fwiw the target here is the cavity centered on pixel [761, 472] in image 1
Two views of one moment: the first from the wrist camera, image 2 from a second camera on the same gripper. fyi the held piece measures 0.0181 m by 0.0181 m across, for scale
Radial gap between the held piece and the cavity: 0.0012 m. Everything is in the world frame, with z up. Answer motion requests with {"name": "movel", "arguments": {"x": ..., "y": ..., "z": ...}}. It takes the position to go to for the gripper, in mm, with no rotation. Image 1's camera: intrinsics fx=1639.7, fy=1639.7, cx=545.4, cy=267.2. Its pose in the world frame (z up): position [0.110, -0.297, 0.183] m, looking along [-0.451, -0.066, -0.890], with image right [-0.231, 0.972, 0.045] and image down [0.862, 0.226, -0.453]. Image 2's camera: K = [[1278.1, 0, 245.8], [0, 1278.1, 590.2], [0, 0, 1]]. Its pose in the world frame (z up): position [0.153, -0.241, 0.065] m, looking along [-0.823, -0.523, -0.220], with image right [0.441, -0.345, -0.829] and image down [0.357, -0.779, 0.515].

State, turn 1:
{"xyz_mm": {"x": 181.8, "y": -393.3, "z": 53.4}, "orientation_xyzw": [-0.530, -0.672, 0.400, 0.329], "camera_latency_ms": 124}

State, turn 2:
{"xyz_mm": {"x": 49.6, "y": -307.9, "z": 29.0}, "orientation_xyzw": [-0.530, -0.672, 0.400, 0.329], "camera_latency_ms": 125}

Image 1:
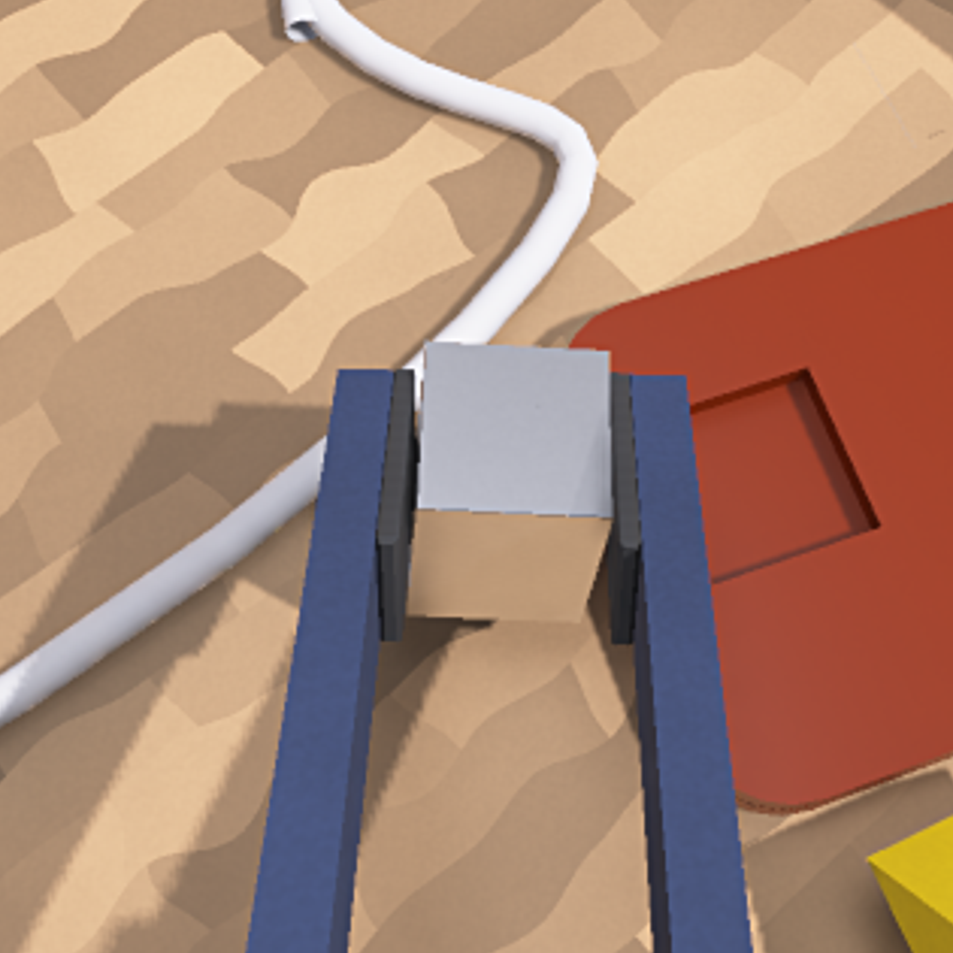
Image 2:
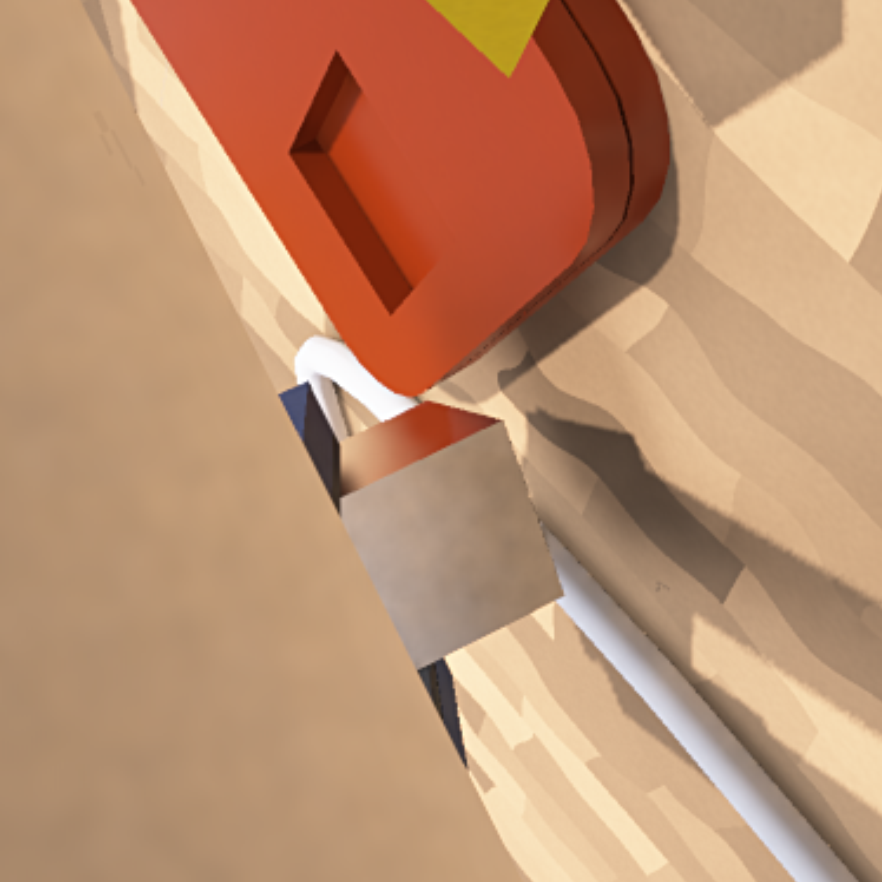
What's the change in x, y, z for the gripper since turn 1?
{"x": -132.2, "y": 85.4, "z": -24.4}

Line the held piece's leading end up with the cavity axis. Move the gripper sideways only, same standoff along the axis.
{"name": "movel", "arguments": {"x": 33.0, "y": -280.8, "z": 29.0}}

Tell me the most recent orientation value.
[-0.530, -0.672, 0.400, 0.329]
